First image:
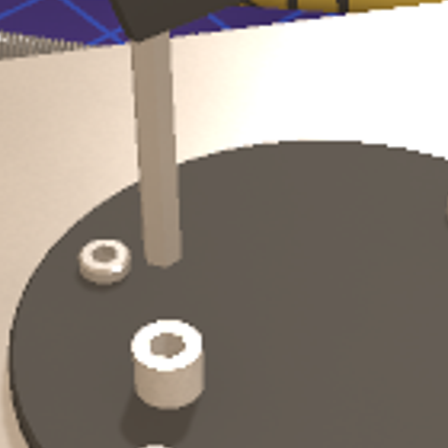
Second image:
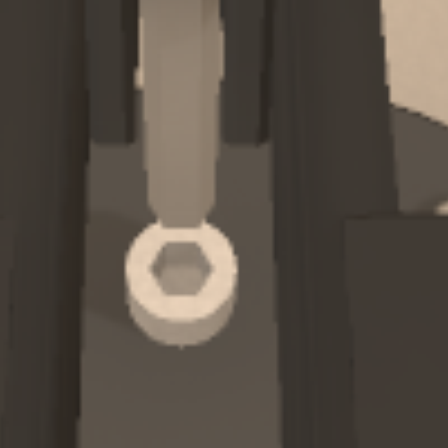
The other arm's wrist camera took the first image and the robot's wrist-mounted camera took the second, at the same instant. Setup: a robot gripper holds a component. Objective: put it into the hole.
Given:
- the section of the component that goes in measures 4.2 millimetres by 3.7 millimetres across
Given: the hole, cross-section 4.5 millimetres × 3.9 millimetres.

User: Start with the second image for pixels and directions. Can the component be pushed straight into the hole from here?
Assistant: Yes. It's lined up and straight, so guide it straight in.
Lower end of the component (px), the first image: (162, 255)
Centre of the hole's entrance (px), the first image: (167, 345)
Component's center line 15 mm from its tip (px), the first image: (156, 145)
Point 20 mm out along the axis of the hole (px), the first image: (159, 206)
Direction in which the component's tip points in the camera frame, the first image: [-0.01, 0.68, 0.73]
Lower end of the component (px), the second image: (181, 204)
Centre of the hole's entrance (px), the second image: (181, 268)
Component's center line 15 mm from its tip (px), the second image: (180, 112)
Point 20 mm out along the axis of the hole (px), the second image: (181, 163)
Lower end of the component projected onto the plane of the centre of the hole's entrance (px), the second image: (181, 269)
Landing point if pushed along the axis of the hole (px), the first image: (167, 344)
